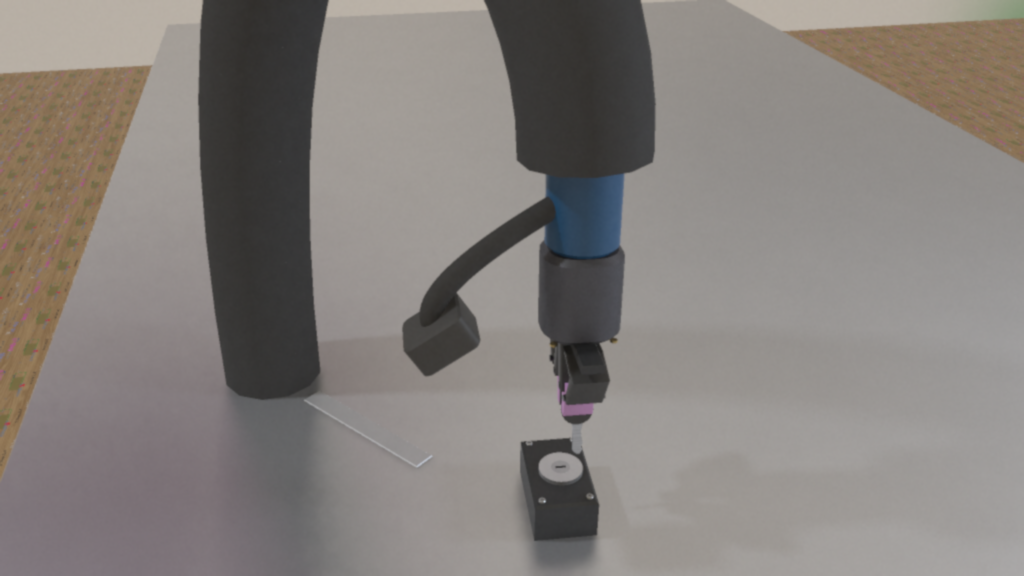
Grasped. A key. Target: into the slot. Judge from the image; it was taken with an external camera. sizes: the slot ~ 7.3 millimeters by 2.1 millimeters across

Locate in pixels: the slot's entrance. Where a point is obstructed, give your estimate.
(560, 466)
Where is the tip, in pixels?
(577, 452)
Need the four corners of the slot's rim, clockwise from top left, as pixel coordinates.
(555, 466), (565, 465), (566, 467), (555, 468)
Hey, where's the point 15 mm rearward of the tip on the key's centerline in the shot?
(577, 433)
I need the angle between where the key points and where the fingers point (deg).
7
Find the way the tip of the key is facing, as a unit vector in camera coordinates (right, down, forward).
[0.03, 0.94, 0.35]
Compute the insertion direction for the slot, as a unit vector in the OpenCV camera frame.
[-0.01, 0.87, 0.50]
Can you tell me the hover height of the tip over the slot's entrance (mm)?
16.6
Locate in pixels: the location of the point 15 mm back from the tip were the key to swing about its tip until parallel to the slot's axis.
(578, 435)
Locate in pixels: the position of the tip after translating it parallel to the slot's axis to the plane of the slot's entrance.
(576, 471)
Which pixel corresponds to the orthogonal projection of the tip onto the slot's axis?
(561, 447)
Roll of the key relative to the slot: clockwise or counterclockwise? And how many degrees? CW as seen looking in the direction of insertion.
Can't tell exactly from this view: somewhere between 27 degrees clockwise and 7 degrees counterclockwise. I'd look again from closer, or from another side.
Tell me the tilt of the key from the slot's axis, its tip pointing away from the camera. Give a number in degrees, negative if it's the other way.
-9
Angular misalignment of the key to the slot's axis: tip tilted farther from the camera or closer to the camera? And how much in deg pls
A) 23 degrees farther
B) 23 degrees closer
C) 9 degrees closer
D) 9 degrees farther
C
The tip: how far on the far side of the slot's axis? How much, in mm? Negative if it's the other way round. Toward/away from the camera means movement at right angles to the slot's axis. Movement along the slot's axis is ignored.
-4.1
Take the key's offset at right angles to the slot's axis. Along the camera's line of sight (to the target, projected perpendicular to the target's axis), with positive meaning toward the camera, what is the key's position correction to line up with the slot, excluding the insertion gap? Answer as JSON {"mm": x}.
{"mm": -4.1}
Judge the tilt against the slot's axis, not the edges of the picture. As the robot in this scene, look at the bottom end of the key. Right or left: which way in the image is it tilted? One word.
right
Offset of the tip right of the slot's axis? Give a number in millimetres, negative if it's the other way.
10.9
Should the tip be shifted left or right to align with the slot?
left
